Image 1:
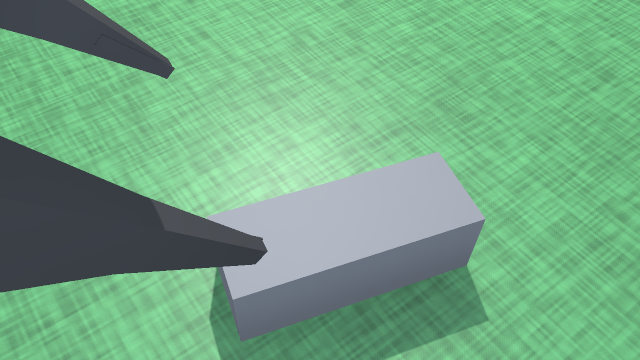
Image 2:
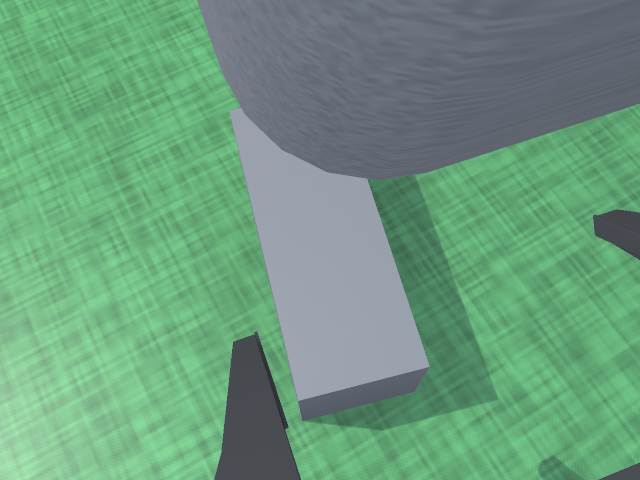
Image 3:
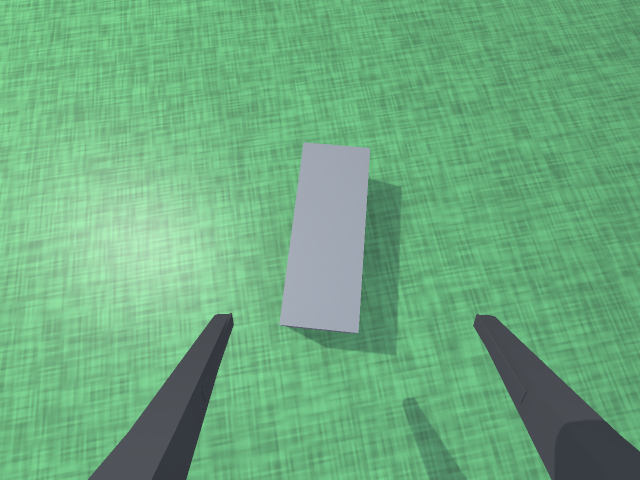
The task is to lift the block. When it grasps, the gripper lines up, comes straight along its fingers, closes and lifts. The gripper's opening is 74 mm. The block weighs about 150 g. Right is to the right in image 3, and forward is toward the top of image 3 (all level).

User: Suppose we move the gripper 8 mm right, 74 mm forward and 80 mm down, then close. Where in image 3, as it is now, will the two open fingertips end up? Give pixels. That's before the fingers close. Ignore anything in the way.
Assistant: [290, 201] and [410, 201]

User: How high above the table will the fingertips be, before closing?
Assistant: 29 mm

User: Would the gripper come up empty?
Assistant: No
